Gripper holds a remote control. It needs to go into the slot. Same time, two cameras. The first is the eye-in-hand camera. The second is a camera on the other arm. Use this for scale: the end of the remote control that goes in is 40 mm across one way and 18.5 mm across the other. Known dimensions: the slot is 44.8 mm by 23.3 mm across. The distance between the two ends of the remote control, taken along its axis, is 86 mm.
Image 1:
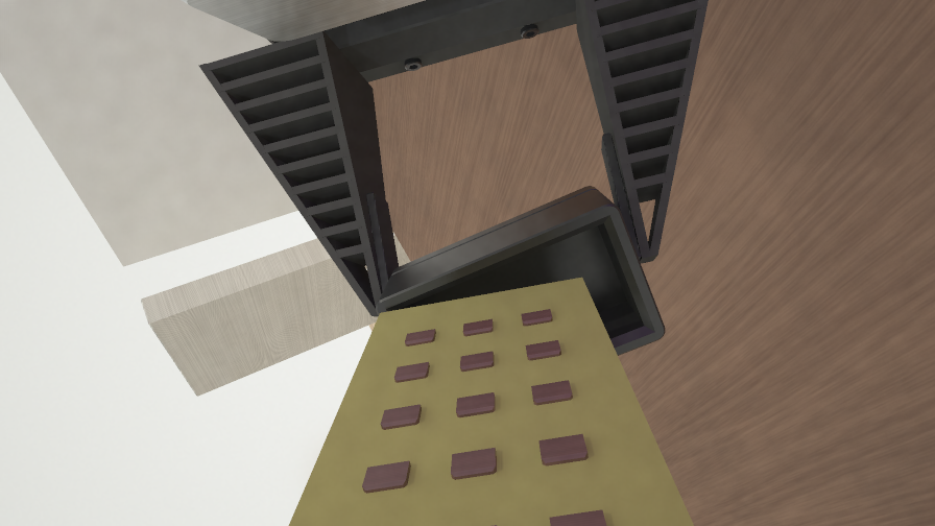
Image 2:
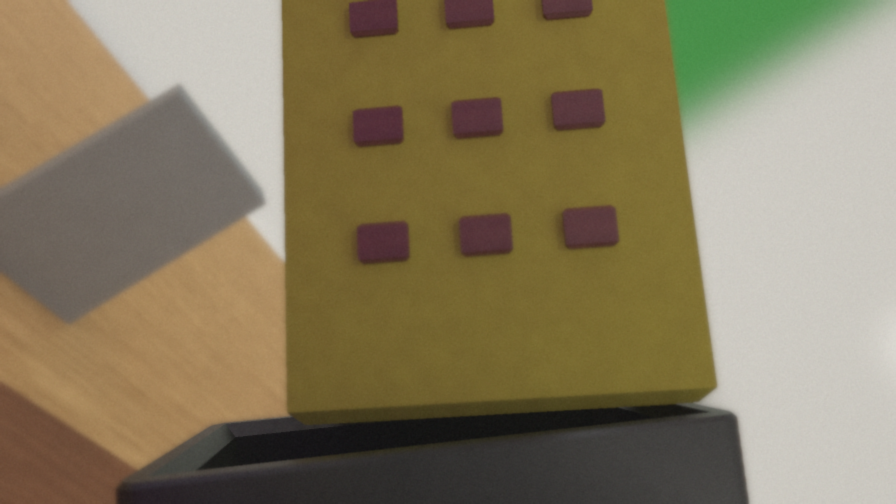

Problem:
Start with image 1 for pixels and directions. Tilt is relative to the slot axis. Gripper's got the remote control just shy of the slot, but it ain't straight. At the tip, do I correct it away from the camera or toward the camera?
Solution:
Away
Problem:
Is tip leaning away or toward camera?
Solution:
toward
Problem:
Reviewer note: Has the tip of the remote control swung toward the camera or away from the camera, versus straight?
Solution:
The tip has swung 2° toward the camera.
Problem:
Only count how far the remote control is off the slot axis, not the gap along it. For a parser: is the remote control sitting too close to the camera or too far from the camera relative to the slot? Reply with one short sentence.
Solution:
It is too far from the camera.
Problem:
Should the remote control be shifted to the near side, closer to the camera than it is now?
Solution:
Yes
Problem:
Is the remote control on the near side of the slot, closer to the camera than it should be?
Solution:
No
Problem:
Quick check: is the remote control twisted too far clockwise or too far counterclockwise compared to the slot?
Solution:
clockwise
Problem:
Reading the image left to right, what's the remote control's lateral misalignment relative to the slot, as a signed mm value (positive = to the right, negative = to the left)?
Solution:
-6.7 mm
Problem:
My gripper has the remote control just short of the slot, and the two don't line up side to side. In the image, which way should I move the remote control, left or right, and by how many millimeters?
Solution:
Right, 6.7 mm
